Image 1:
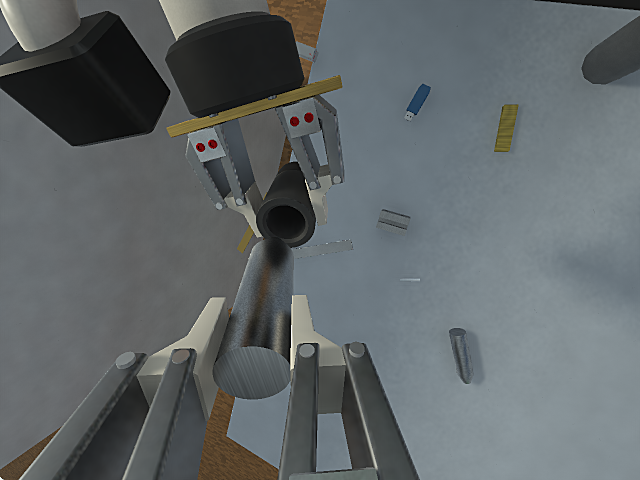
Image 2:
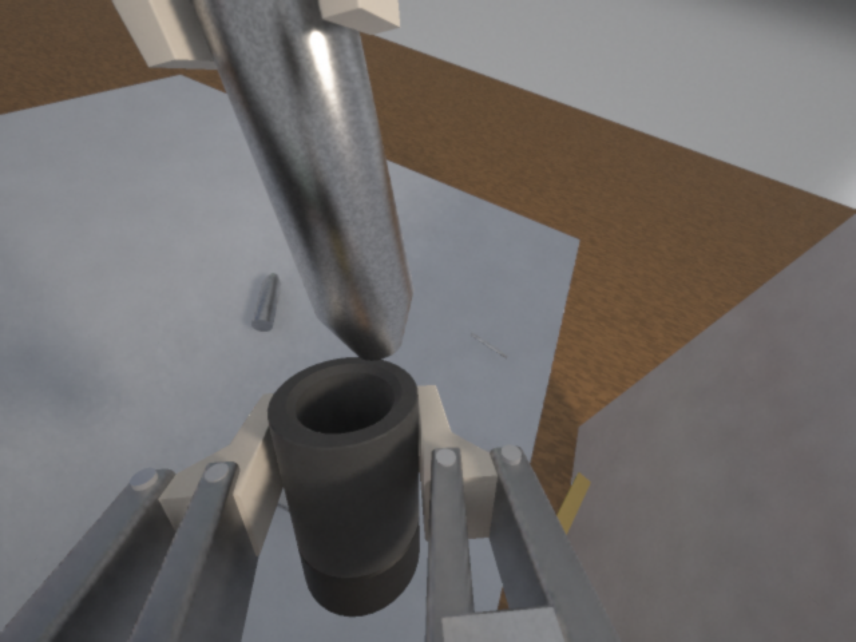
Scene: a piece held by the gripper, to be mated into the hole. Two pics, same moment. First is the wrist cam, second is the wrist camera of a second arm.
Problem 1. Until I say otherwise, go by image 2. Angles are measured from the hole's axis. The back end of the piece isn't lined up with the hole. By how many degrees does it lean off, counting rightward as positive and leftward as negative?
-11°
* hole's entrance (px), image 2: (345, 393)
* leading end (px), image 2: (379, 345)
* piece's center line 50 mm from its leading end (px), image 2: (322, 158)
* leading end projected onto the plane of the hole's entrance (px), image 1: (277, 237)

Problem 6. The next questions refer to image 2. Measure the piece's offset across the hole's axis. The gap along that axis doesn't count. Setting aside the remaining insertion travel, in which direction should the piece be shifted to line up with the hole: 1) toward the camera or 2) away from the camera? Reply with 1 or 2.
1

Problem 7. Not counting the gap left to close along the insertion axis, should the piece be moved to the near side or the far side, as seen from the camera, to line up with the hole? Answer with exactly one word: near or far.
near
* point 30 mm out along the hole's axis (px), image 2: (333, 289)

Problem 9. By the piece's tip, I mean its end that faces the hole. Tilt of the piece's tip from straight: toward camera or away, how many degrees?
Away, 6°

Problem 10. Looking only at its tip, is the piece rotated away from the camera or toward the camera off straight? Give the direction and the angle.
Away from the camera, 6°
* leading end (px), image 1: (274, 246)
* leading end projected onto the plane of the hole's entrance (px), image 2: (380, 373)
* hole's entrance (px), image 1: (285, 224)

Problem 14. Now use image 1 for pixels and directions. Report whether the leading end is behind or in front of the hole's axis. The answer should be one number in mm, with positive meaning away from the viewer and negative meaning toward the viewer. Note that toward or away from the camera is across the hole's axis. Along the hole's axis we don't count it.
+12.7

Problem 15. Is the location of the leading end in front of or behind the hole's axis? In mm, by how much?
behind, 12.7 mm
